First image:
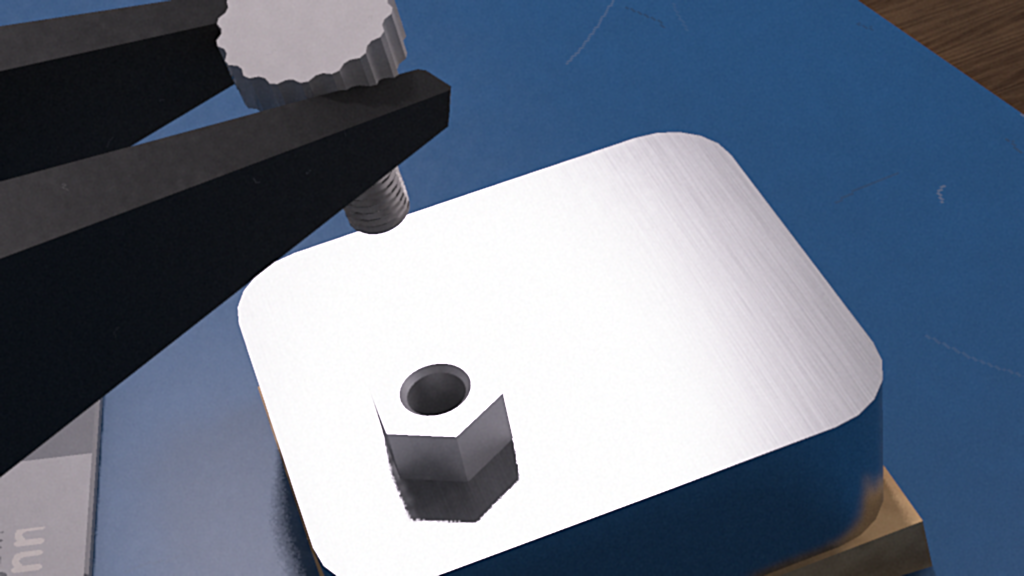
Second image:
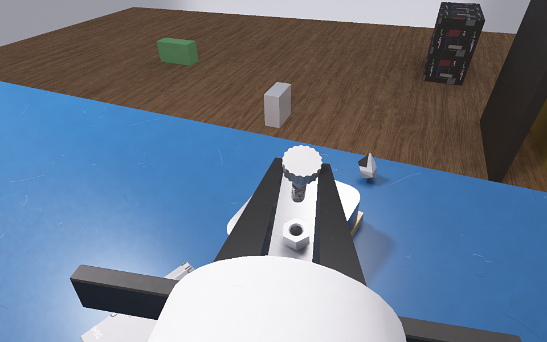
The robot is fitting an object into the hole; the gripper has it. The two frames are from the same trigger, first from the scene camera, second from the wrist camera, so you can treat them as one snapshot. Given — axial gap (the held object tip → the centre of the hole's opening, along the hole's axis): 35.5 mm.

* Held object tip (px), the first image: (379, 210)
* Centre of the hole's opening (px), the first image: (435, 389)
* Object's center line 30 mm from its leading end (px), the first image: (312, 38)
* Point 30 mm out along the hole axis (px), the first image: (391, 224)
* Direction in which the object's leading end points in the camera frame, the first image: [0.18, 0.58, 0.80]
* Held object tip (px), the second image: (297, 197)
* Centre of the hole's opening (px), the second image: (296, 229)
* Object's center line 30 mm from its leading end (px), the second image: (301, 164)
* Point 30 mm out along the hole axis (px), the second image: (293, 199)
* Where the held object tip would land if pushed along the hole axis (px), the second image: (299, 233)
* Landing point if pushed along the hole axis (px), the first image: (432, 410)
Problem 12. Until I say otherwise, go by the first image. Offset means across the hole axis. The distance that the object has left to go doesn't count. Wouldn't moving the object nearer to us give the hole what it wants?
No
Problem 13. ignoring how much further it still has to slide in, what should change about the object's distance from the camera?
make it farther
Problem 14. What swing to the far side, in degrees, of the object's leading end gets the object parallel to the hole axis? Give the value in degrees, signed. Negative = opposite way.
-11
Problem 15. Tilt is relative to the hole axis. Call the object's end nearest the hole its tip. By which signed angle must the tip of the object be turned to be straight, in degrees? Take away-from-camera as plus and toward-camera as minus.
-11°
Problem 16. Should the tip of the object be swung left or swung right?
It should be swung left.
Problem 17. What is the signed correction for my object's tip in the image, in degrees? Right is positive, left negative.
-4°
